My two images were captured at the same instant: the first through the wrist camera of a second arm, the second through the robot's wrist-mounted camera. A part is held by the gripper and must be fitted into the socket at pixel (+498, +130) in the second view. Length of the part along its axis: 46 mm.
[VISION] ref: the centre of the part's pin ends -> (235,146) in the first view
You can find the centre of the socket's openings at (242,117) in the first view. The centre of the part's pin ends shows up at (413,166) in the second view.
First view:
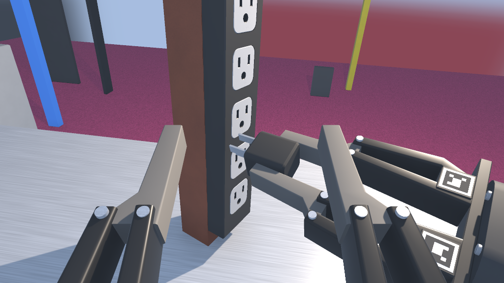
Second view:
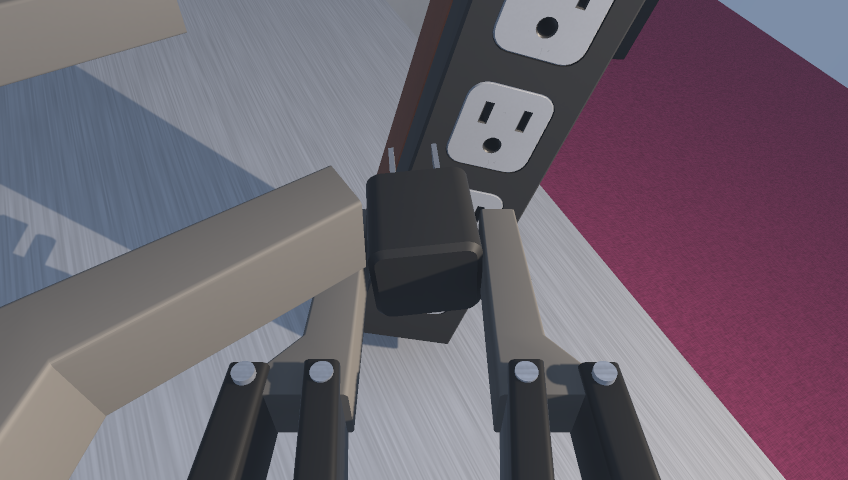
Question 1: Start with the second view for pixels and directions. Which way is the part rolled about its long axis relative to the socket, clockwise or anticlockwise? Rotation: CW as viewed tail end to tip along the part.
Anticlockwise
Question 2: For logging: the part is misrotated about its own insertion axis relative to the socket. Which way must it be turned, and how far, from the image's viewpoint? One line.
clockwise 20 degrees
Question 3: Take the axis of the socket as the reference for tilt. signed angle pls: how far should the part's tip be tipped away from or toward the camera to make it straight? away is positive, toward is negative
+2°
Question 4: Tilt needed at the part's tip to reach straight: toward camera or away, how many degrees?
Away, 2°
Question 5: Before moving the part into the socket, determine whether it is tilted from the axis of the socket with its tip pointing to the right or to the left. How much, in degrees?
Left, 2 degrees
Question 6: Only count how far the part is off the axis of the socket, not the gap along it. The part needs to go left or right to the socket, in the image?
Right
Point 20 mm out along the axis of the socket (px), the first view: (263,124)
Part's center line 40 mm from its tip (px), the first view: (283,163)
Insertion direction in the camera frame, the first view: [-0.84, -0.30, 0.46]
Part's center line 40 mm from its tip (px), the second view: (425,265)
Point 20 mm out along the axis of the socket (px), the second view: (508,170)
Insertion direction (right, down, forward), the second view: [-0.04, -0.71, 0.70]
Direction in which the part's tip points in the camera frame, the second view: [-0.09, -0.73, 0.68]
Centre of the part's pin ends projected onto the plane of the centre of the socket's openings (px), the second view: (412,143)
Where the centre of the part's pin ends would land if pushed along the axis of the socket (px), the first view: (223,141)
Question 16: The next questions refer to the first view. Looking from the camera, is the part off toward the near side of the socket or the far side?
Near side
